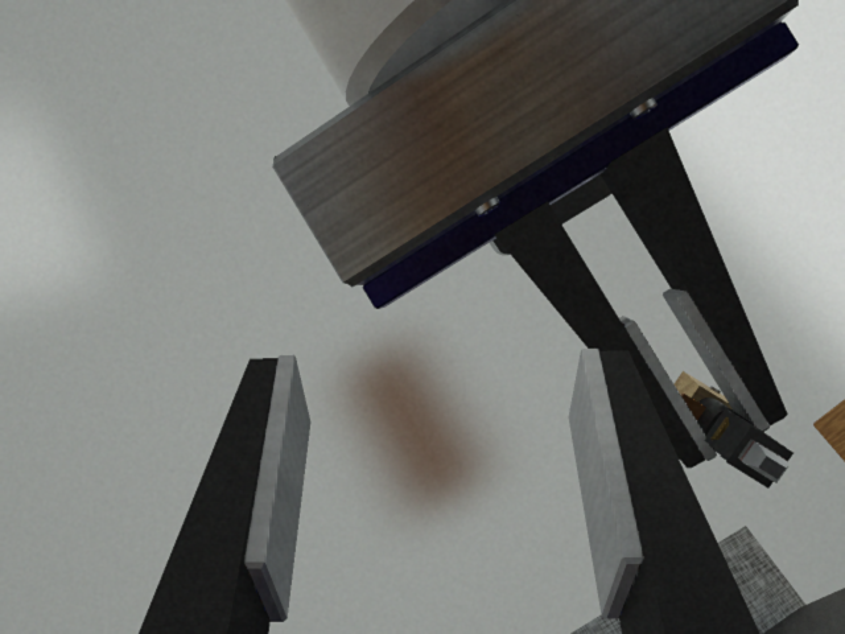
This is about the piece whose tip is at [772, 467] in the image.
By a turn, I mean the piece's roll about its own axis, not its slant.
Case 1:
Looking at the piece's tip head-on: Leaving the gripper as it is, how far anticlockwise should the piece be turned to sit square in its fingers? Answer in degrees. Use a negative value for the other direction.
-27
